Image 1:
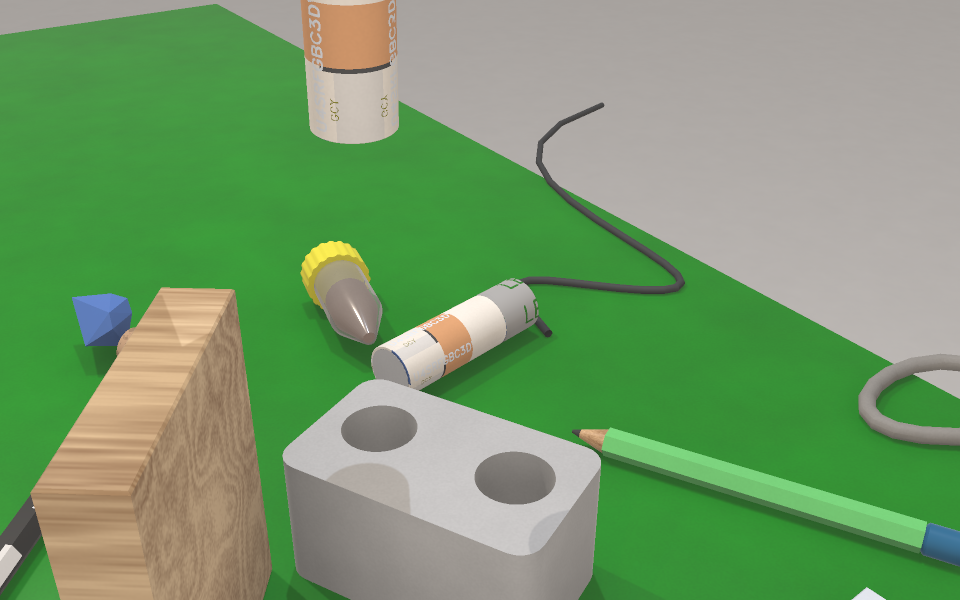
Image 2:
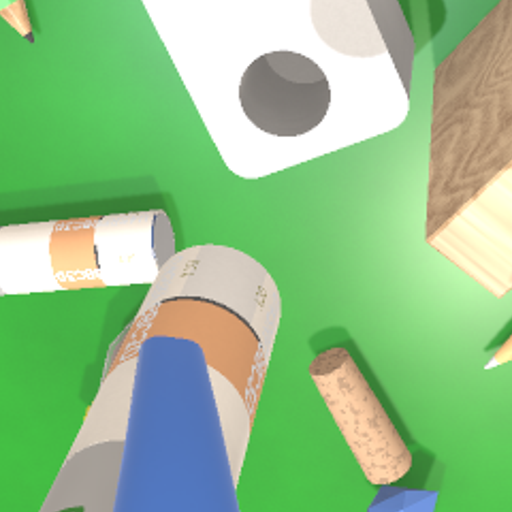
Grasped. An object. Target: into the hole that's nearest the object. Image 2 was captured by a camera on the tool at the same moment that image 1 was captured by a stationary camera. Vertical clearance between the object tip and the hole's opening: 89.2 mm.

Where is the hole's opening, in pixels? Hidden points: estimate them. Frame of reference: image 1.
(379, 428)
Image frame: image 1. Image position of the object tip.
(354, 126)
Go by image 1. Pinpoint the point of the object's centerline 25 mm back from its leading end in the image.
(349, 22)
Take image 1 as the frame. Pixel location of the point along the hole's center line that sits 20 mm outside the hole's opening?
(375, 368)
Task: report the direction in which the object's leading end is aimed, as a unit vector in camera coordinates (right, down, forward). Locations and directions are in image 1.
[-0.02, 0.84, 0.54]
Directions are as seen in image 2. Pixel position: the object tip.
(216, 302)
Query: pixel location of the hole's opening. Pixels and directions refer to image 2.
(284, 94)
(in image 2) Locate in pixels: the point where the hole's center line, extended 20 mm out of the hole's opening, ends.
(271, 128)
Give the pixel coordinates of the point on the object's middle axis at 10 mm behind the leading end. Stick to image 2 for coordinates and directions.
(204, 334)
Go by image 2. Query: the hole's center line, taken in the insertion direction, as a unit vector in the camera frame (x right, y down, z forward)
[0.23, -0.46, 0.86]
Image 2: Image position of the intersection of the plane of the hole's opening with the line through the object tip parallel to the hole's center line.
(291, 97)
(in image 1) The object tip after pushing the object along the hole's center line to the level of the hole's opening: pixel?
(373, 428)
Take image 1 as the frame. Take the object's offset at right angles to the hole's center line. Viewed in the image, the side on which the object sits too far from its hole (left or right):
Left
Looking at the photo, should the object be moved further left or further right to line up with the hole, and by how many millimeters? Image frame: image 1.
Further right, 2 mm
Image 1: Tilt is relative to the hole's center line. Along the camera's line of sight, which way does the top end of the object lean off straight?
Toward the camera
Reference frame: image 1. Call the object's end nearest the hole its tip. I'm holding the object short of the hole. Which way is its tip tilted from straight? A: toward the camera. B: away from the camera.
B
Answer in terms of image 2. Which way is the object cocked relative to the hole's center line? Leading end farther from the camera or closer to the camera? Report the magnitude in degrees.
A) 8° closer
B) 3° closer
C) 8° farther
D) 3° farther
D
